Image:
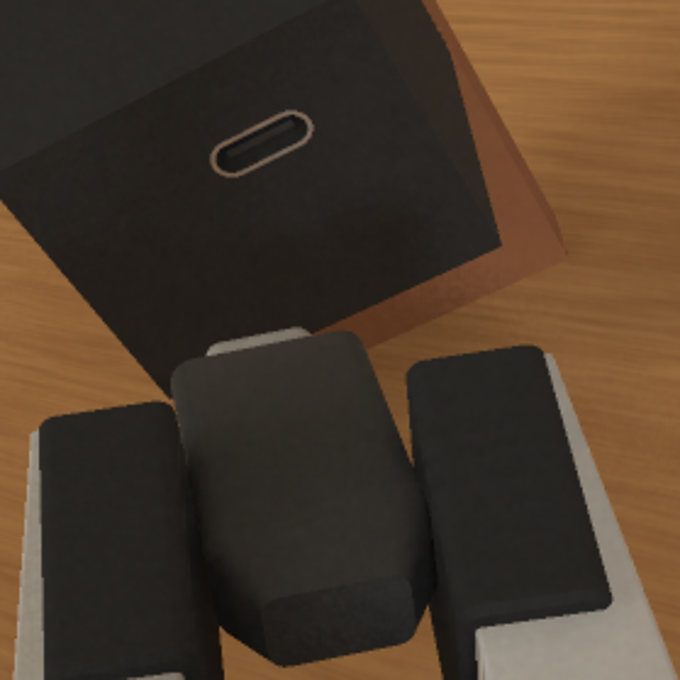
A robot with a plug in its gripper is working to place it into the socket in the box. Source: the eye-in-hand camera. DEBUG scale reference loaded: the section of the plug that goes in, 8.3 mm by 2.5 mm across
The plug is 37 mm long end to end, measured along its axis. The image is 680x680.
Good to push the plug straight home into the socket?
Not yet. Swing the plug's tail end 4.3° to the left and 16.1° further from the camera, pivoting on its tip. Roll it 21.7° anticlockwise, as seen from its tail end. Move the plug 2.5 mm to the right and 4.4 mm further from the camera. Then guide it straight in.

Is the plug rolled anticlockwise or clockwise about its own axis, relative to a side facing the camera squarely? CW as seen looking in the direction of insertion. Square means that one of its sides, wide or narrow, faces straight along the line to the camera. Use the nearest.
Clockwise
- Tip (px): x=258, y=348
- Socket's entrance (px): x=261, y=144
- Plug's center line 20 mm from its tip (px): x=296, y=477
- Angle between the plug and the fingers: 16.7°
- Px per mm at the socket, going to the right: 11.2
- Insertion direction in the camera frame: [-0.08, -0.74, 0.66]
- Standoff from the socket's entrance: 31.0 mm
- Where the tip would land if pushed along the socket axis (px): x=227, y=107
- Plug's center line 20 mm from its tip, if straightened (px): x=284, y=542
